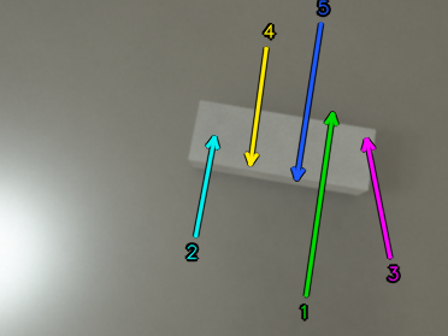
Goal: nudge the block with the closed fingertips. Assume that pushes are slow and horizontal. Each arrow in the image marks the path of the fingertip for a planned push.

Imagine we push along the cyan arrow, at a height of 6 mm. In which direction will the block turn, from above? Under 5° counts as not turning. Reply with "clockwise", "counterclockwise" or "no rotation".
clockwise
